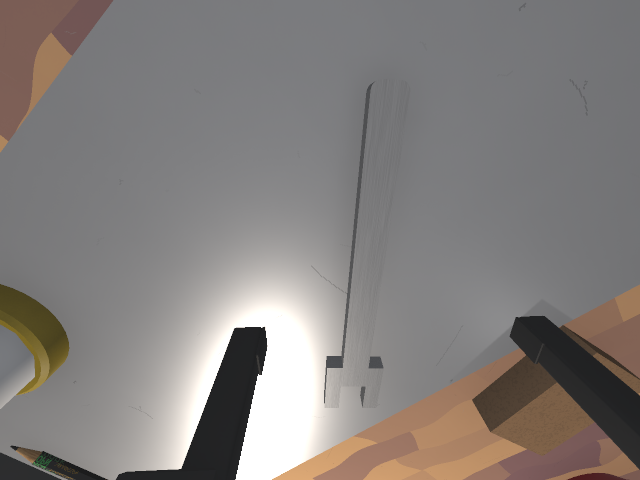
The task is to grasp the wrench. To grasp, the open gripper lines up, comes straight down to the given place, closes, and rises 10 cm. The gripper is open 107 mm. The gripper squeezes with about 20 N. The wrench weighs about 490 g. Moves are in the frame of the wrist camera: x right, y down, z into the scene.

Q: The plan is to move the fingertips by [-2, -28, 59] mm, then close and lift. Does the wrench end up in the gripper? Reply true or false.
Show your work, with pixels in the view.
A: Open fingertips: [281, 261] and [445, 255]
Their height above the table: 6 mm
Way in: clear.
The fingers overlap it by 6 mm from their tips.
Width at the pads: 19 mm
Once gripped, the pads press on it head-on.
Weight: about 490 g
Center of mass: [362, 295], 29 mm horizontally from the middle of where it's gripped
The pads can hold that.
Answer: true

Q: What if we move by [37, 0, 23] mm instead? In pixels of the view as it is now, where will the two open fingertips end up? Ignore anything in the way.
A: [347, 320] and [553, 312]

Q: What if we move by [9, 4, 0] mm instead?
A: [286, 346] and [531, 336]

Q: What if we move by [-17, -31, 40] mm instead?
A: [250, 258] and [434, 251]

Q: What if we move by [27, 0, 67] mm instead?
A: [326, 301] and [482, 295]
